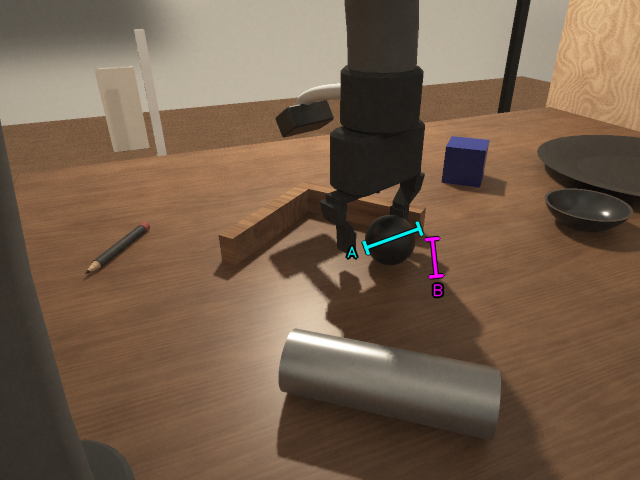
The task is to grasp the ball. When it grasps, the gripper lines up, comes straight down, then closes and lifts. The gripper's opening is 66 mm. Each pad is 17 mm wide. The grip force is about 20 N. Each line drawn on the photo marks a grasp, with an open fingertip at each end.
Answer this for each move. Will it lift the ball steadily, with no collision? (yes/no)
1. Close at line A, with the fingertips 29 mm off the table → yes
